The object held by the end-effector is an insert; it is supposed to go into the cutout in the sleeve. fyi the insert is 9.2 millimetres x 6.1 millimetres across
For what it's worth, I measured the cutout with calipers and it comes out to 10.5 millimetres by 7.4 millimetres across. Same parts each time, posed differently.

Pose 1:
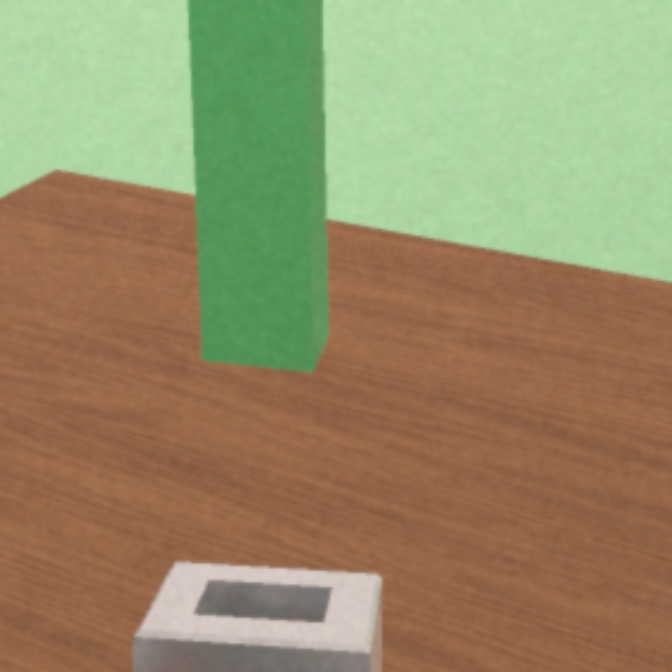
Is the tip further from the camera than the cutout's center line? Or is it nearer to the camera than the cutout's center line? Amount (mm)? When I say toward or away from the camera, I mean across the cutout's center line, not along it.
nearer, 0.4 mm

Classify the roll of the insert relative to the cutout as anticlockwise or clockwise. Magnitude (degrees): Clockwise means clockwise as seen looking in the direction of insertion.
clockwise, 7°

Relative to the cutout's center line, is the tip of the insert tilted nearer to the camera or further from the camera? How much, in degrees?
further, 16°

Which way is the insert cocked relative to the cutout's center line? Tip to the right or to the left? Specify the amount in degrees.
right, 2°

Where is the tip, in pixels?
(266, 348)

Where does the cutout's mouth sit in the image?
(264, 600)

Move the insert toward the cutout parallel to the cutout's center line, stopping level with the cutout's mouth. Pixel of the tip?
(264, 602)

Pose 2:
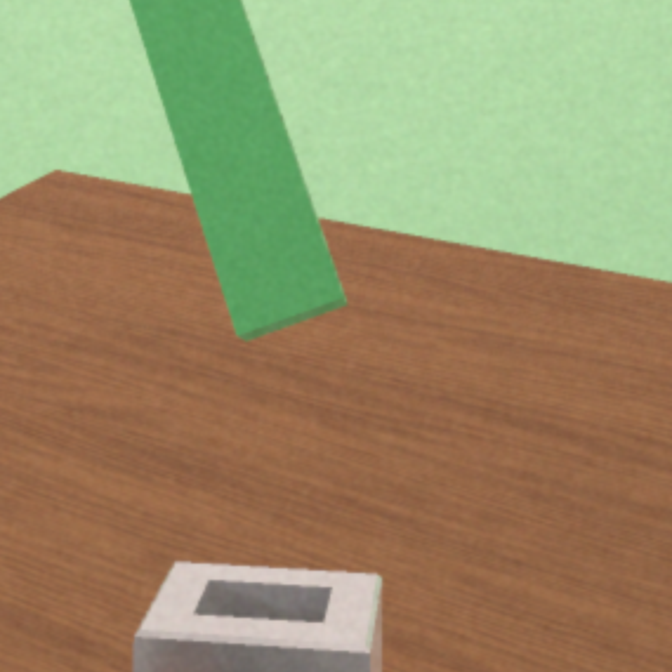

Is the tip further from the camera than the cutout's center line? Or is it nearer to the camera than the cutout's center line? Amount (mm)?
further, 1.2 mm

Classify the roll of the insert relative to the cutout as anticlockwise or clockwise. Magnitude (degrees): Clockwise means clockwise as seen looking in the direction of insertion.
anticlockwise, 4°

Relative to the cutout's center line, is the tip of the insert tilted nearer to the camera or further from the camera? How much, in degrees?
nearer, 19°

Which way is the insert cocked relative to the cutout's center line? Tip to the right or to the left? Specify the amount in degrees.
right, 19°

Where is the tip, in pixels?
(293, 320)

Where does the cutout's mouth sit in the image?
(264, 600)

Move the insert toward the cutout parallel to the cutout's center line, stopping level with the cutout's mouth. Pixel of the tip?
(292, 595)

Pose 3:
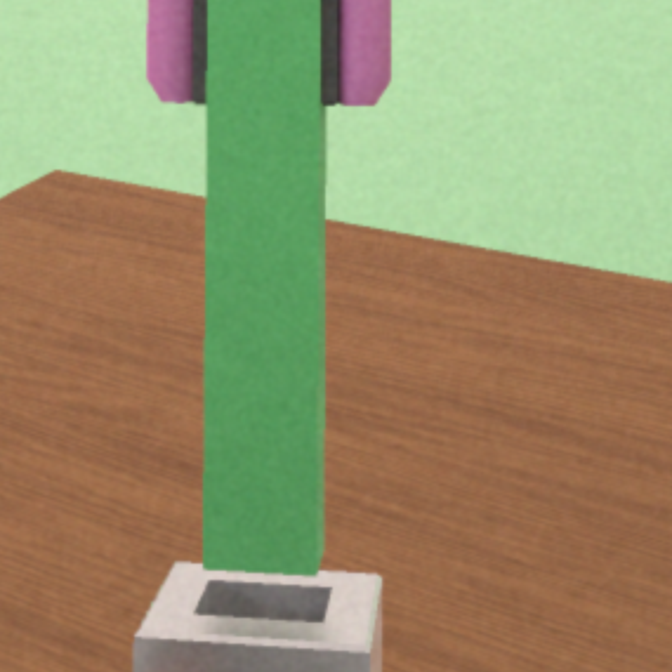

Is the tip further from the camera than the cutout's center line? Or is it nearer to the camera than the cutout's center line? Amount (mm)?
0.0 mm

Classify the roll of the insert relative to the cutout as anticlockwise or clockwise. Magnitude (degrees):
0°

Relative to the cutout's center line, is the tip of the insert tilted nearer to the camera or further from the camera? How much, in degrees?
0°

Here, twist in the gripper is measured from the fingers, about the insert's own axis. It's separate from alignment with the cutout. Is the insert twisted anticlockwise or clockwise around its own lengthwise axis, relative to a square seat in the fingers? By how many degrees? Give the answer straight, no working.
0°

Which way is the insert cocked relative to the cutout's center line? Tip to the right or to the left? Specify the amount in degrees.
0°

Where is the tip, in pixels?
(264, 559)

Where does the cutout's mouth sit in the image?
(264, 600)

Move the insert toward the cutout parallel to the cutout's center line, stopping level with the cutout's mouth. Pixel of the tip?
(264, 600)

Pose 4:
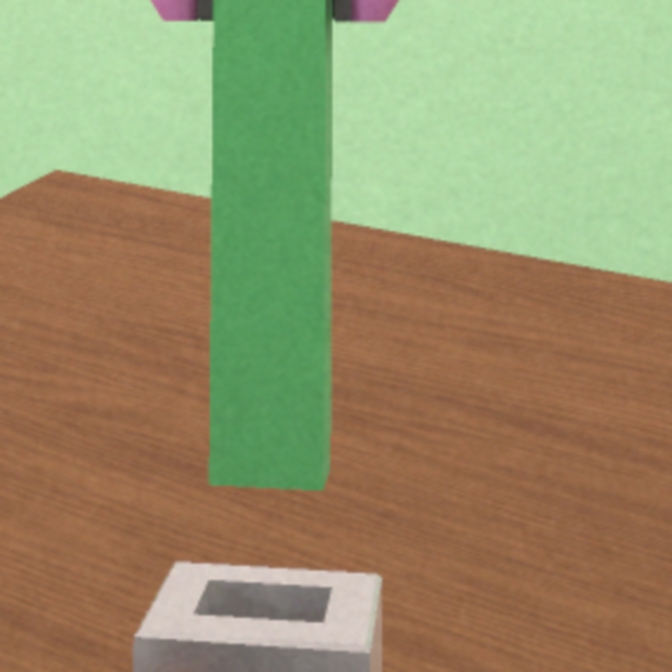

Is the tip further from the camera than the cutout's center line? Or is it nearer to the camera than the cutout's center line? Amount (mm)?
nearer, 0.4 mm

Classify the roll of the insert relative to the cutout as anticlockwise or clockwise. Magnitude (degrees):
0°

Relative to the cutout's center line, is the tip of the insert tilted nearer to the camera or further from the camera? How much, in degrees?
0°

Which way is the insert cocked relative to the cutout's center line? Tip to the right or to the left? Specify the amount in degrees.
0°

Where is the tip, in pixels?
(270, 476)

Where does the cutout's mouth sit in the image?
(264, 600)

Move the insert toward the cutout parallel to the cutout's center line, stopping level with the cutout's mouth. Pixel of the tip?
(270, 602)

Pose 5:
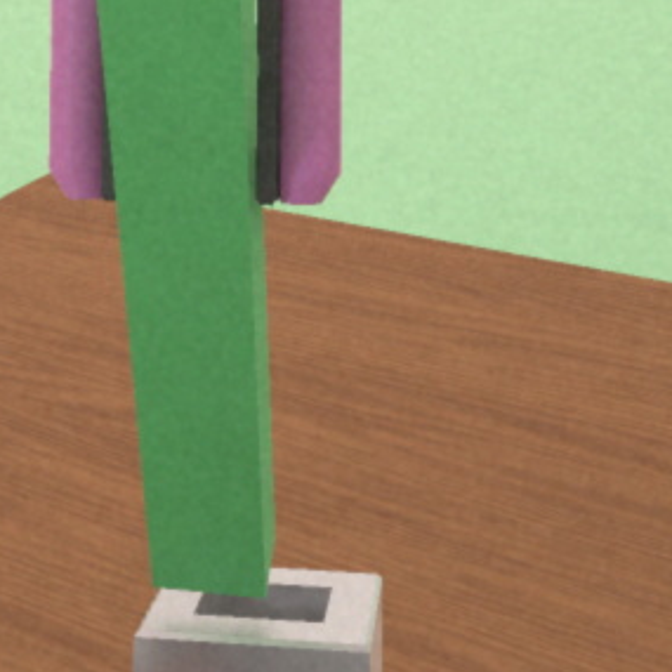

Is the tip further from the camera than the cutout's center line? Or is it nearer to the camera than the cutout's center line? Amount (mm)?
further, 0.5 mm

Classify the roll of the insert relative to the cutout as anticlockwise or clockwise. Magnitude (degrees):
0°

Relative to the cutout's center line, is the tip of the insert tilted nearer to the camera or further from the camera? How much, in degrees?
further, 31°

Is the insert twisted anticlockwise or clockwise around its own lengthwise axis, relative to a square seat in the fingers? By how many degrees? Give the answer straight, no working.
clockwise, 1°

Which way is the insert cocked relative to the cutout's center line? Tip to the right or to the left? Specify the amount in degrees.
right, 2°

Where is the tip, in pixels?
(215, 561)

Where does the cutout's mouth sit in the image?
(264, 600)

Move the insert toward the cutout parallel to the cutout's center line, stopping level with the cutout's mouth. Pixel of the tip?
(214, 597)

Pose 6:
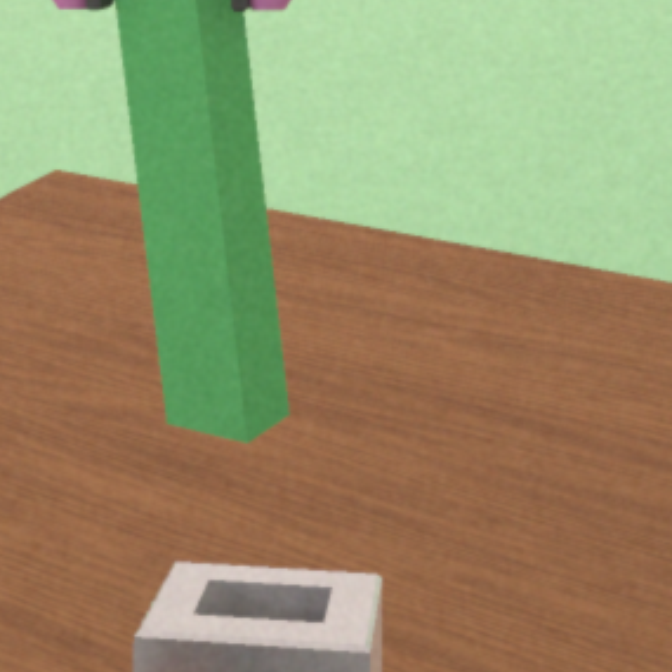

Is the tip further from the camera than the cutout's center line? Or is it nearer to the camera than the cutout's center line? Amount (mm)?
further, 10.2 mm

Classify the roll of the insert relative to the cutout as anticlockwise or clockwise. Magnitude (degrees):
clockwise, 30°

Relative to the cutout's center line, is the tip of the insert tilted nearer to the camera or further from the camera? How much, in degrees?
further, 9°

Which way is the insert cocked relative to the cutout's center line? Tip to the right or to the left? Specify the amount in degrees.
right, 7°

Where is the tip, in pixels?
(228, 419)

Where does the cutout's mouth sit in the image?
(264, 600)

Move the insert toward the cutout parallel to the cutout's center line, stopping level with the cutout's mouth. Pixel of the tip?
(227, 554)

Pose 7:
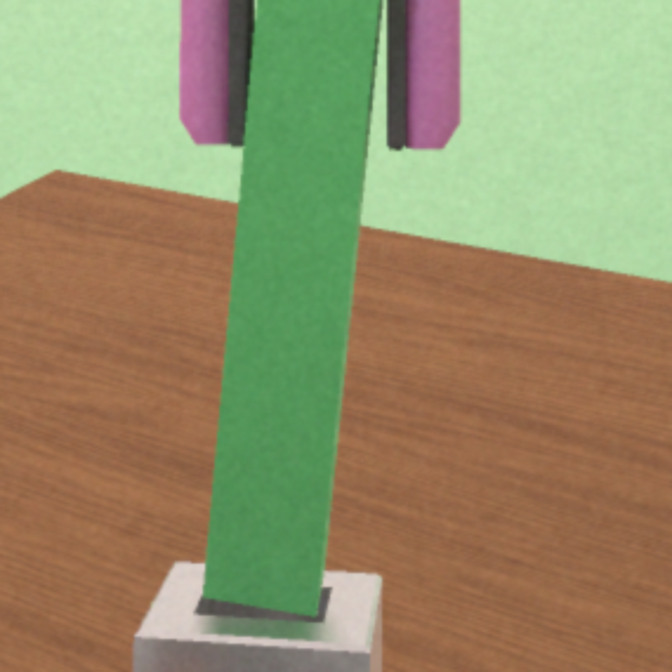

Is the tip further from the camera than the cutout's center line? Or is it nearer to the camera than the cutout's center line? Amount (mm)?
0.0 mm

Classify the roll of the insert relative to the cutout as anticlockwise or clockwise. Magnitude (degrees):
0°

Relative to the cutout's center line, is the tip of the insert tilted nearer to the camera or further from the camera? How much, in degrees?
further, 10°

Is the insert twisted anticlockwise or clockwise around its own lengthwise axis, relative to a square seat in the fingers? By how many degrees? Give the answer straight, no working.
clockwise, 1°

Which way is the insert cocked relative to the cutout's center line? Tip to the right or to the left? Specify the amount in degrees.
left, 5°

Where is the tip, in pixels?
(264, 586)

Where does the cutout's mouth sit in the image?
(264, 600)

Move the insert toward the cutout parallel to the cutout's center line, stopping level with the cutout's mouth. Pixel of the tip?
(264, 600)
